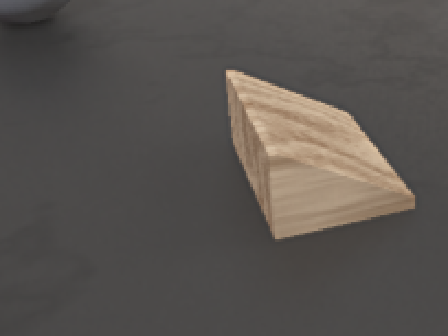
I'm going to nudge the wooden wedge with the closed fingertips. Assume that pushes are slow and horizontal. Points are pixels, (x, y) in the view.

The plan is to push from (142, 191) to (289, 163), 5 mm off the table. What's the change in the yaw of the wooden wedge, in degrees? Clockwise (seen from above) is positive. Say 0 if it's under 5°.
0
